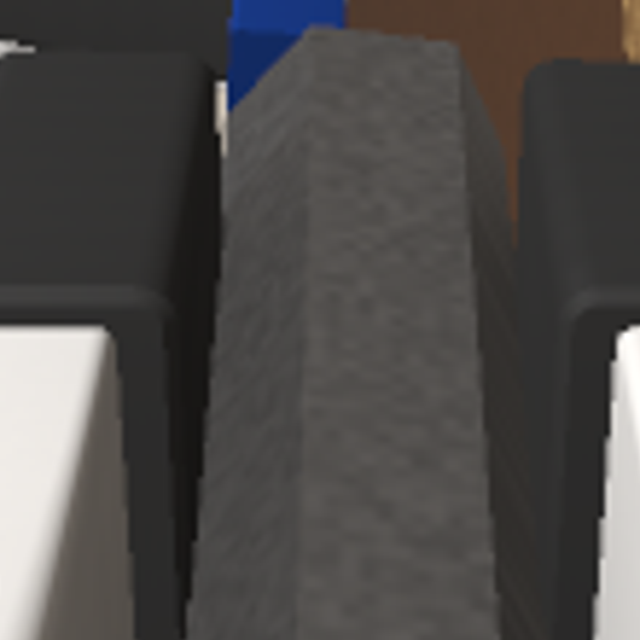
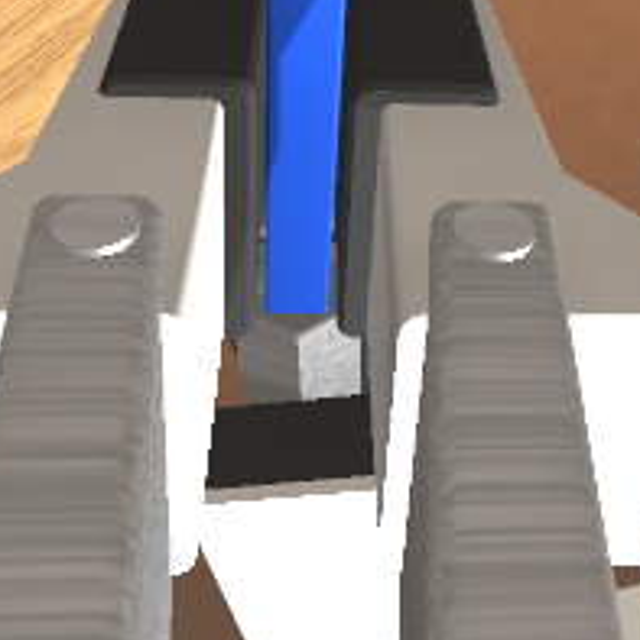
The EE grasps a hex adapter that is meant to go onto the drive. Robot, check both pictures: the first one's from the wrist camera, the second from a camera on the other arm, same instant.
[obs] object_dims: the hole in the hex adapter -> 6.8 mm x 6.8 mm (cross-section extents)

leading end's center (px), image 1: (366, 130)
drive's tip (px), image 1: (285, 78)
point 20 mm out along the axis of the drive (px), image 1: (273, 337)
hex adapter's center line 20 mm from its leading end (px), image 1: (369, 381)
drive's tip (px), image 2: (296, 289)
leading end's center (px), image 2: (295, 279)
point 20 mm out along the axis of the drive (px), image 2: (293, 406)
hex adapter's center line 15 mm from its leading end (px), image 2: (300, 365)
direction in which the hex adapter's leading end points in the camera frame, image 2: [0.03, -0.79, -0.61]
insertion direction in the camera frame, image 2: [0.10, -0.79, -0.60]
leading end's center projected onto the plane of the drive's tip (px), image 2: (295, 256)
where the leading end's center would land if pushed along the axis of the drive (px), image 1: (366, 87)

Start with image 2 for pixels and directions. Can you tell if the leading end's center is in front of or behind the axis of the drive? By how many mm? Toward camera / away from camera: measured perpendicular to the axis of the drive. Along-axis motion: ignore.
4.5 mm behind

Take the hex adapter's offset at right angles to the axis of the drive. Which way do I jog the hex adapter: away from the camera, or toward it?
toward

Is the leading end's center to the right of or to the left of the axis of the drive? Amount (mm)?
0.2 mm left

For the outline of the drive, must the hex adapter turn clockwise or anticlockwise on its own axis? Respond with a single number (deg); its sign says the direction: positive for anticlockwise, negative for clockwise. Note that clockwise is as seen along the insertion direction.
-27

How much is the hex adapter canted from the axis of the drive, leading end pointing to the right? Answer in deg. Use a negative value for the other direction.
-4
